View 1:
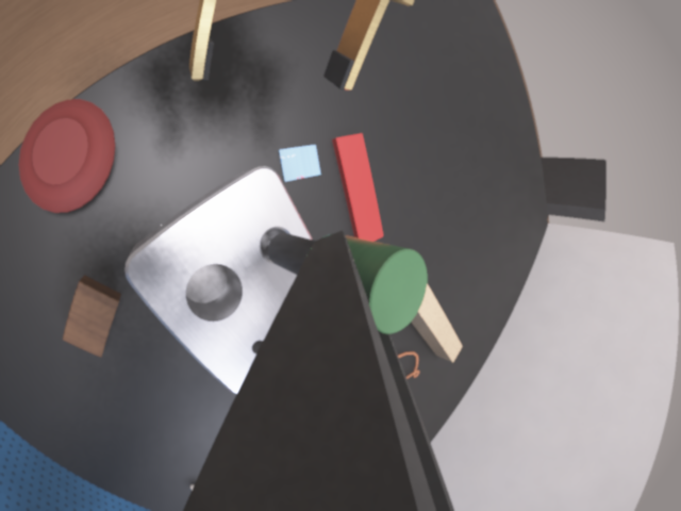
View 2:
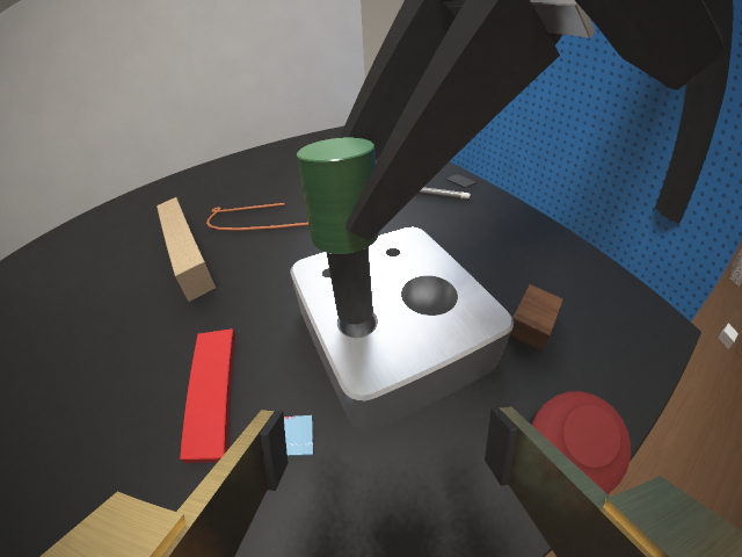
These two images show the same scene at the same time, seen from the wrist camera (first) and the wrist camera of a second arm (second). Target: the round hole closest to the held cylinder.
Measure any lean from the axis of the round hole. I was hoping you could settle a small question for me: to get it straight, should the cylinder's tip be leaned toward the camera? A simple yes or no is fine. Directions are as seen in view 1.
No

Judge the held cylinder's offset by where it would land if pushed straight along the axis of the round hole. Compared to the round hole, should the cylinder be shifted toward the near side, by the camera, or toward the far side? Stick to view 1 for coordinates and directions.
Toward the near side, 1.5 mm.

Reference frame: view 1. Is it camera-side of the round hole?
No.

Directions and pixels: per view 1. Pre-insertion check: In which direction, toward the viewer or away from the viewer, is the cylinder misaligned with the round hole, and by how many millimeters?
Away from the viewer, 1.5 mm

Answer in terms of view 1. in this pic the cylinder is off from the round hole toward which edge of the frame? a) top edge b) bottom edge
b
